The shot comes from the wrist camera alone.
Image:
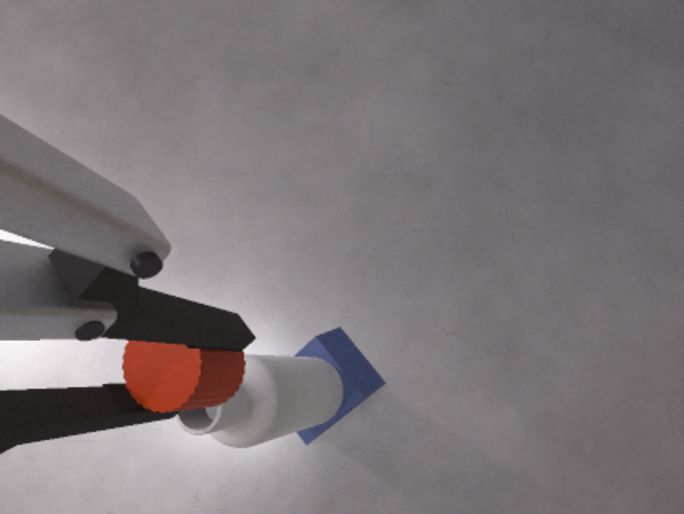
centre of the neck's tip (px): (196, 406)
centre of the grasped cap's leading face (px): (209, 365)
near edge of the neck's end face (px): (221, 405)
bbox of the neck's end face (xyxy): [172, 378, 221, 435]
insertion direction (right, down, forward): [0.26, 0.00, 0.96]
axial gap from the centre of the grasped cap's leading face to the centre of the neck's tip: 2 mm
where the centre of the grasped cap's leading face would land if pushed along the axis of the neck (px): (214, 365)
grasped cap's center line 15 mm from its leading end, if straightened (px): (174, 365)
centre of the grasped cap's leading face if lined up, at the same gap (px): (191, 407)
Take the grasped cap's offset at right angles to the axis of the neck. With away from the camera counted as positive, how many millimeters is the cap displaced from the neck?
-7 mm
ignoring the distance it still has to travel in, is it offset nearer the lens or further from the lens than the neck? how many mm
nearer the lens, 7 mm
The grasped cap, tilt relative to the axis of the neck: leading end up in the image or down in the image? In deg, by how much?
down, 0.7 degrees
